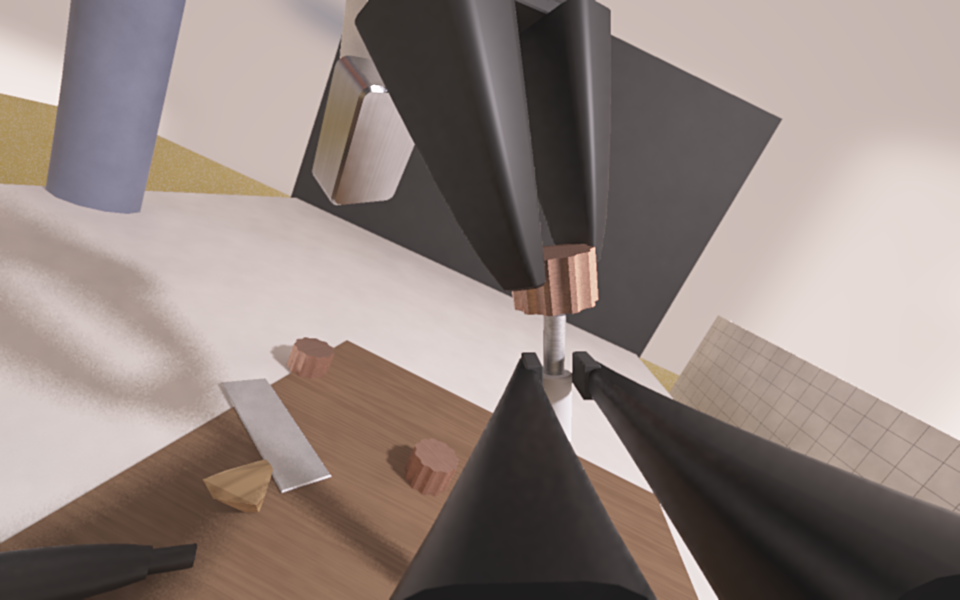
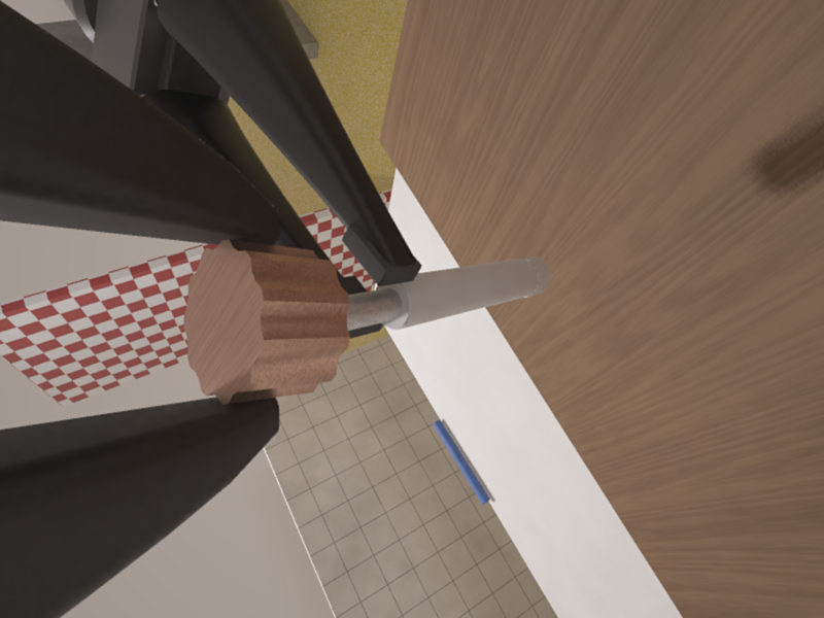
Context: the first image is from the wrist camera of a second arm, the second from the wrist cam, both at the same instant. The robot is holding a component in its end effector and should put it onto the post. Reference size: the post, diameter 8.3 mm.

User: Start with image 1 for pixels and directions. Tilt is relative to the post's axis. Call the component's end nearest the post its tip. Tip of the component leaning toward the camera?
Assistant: No
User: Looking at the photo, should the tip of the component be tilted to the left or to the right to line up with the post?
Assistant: To the left.
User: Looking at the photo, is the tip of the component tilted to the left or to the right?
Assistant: To the right.
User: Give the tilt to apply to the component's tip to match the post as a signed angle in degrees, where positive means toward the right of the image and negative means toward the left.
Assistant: -6°
